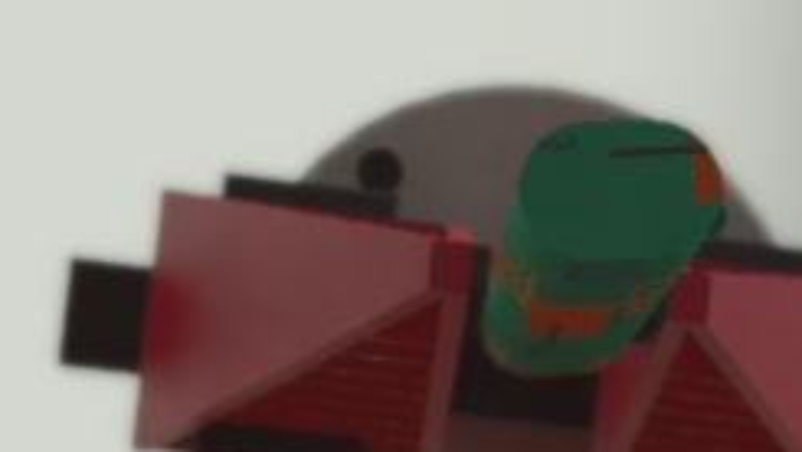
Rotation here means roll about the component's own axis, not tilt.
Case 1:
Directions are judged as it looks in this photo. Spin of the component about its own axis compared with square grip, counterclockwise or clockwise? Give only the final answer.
counterclockwise
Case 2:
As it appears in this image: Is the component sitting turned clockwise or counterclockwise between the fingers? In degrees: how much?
counterclockwise, 11°
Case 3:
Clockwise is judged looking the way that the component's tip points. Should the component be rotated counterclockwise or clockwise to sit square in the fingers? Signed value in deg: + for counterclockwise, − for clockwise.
11
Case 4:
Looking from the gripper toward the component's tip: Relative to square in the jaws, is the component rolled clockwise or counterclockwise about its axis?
clockwise
